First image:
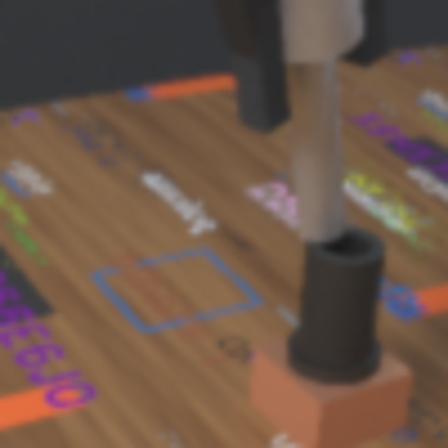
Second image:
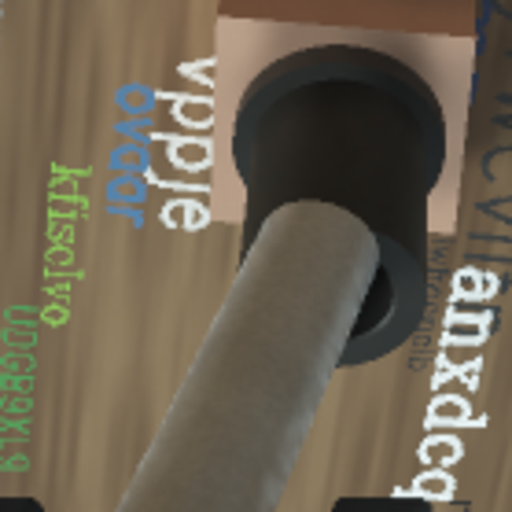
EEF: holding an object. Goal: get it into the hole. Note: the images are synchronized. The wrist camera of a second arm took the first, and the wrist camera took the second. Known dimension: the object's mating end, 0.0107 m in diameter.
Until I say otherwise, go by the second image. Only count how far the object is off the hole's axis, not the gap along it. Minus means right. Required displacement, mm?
-1.4 mm

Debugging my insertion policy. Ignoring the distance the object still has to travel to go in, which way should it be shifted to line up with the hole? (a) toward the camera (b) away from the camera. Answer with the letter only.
b

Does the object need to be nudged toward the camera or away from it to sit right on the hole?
Away from it

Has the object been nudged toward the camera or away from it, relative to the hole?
Toward it

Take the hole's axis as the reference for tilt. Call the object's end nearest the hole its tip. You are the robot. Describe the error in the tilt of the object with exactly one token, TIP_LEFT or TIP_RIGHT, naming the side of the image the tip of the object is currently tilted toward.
TIP_RIGHT
